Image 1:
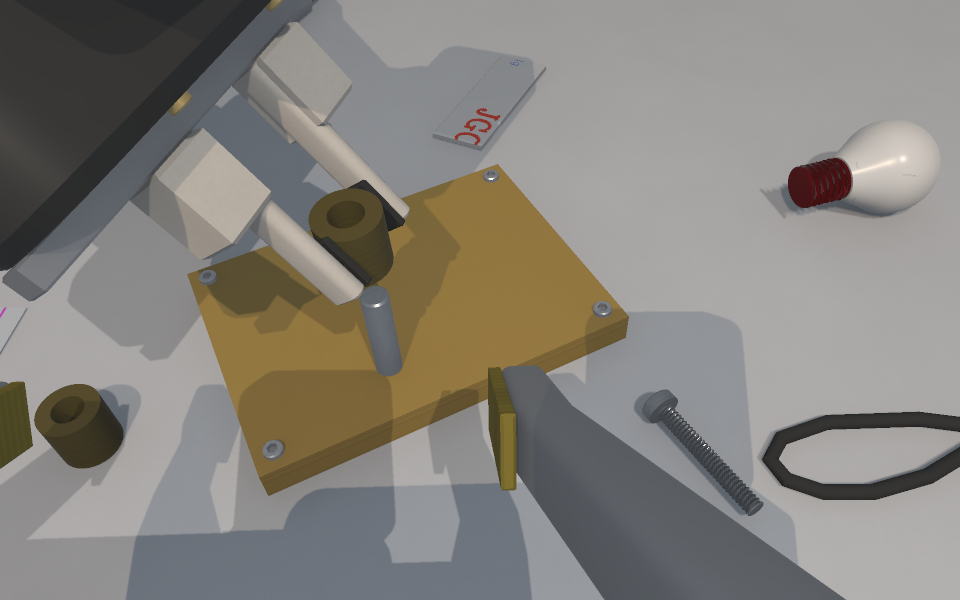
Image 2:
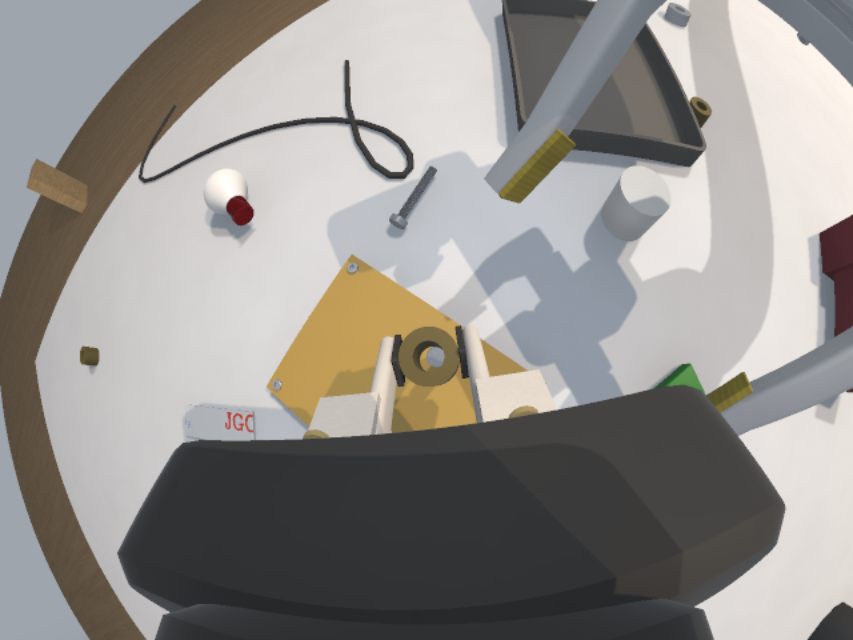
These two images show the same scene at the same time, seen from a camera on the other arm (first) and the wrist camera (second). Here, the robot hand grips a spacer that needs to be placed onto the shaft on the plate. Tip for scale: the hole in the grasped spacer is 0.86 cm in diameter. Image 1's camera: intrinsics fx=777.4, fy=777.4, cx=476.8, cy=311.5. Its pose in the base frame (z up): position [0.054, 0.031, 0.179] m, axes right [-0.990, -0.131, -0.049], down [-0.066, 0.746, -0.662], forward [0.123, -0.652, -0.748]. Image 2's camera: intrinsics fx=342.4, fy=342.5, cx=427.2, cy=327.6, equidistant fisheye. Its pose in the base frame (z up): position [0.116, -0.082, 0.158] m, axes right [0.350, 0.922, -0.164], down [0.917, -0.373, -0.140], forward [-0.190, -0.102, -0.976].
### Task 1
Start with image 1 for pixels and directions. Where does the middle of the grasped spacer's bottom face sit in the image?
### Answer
[359, 262]
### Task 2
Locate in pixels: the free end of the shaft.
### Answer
[373, 295]
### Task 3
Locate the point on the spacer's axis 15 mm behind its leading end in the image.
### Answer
[346, 217]
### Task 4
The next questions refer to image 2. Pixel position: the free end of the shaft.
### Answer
[436, 356]
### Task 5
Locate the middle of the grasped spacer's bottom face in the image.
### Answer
[433, 360]
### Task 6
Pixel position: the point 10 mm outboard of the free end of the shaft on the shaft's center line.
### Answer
[432, 354]
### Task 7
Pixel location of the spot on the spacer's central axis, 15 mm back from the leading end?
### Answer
[428, 356]
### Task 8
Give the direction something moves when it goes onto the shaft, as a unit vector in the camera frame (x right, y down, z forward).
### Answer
[0.16, 0.14, 0.98]
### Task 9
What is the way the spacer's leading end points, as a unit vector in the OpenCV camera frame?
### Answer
[0.10, 0.15, 0.98]
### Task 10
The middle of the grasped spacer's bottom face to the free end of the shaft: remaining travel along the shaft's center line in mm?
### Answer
11.3 mm
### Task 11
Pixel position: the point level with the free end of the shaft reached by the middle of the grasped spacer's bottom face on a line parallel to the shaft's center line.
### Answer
[438, 361]
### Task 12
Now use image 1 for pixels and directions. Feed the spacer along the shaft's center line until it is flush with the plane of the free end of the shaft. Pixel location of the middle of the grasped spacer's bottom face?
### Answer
[366, 294]
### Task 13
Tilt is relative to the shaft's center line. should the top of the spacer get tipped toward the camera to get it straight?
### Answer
no
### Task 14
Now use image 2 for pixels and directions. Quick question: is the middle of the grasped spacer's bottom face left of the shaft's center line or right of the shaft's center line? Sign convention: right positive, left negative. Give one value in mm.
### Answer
+0.6
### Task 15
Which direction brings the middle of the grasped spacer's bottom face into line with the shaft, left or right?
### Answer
Left
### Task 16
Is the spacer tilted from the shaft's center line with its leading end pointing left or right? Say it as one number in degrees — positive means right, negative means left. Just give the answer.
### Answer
-4
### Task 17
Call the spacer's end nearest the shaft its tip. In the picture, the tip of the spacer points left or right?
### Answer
left
